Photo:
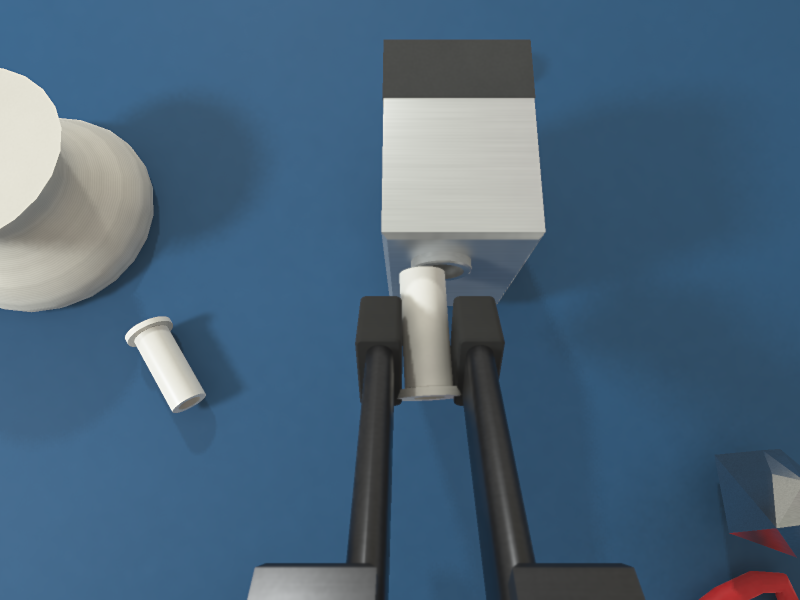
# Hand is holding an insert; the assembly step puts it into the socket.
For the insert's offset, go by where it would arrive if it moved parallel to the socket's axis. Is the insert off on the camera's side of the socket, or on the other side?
the camera's side

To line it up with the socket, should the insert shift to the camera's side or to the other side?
the other side

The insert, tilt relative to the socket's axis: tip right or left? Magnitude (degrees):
3 degrees left

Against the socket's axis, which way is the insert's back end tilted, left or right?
Right

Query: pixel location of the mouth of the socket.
(441, 272)

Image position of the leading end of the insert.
(421, 274)

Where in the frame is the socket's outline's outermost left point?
(418, 272)

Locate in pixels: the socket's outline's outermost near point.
(441, 264)

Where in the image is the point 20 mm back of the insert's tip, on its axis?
(426, 351)

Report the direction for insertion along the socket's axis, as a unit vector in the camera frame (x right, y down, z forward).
[0.00, -0.96, 0.28]

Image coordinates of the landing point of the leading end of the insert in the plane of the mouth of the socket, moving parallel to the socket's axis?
(421, 267)

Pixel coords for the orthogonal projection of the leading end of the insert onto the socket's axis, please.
(441, 278)
